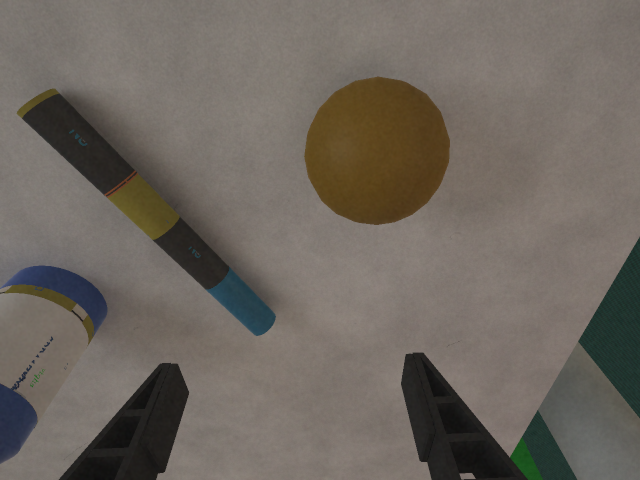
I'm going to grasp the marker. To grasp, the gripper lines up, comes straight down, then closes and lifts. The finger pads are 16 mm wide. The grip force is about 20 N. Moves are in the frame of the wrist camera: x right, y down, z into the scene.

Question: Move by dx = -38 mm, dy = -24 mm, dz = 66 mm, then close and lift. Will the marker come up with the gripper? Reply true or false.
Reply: true
